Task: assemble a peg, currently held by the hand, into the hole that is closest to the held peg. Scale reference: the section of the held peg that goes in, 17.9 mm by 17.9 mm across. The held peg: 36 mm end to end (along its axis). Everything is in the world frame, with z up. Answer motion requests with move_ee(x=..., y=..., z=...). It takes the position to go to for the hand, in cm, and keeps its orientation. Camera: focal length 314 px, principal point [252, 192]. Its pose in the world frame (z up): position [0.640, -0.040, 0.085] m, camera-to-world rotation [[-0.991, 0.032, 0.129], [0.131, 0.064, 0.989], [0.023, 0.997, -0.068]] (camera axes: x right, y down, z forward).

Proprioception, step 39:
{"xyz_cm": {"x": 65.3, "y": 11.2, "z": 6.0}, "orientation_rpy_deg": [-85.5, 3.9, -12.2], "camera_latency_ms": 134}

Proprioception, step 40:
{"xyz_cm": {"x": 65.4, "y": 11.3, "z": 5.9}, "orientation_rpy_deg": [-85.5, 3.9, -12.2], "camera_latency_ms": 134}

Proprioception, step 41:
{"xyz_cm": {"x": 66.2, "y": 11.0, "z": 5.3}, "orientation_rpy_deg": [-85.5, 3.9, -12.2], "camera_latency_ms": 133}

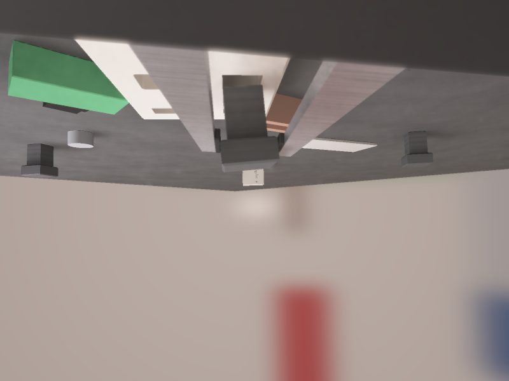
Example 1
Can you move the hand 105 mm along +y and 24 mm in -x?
move_ee(x=63.8, y=21.5, z=5.3)
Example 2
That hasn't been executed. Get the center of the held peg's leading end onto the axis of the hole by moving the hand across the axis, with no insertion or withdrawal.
move_ee(x=66.2, y=11.0, z=5.3)
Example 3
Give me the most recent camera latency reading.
133 ms
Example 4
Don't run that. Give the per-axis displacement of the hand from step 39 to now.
{"x": 0.9, "y": -0.2, "z": -0.7}
